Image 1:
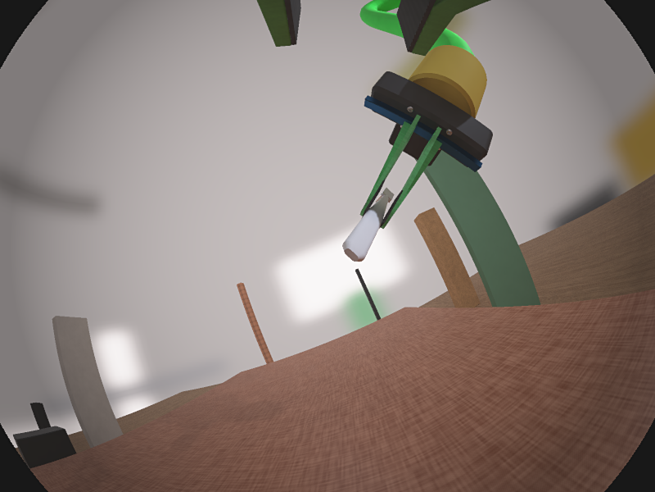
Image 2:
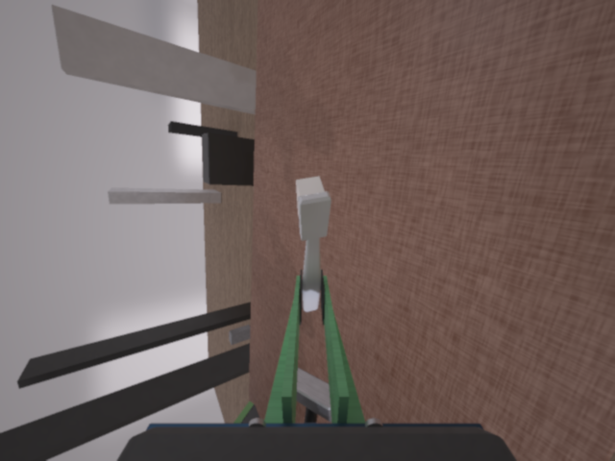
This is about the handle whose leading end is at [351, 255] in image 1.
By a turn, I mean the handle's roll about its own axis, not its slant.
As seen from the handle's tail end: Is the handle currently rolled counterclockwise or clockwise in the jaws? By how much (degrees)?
13° counterclockwise
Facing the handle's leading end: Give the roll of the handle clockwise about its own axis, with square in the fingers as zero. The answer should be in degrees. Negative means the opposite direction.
13
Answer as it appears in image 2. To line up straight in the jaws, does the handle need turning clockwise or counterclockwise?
clockwise
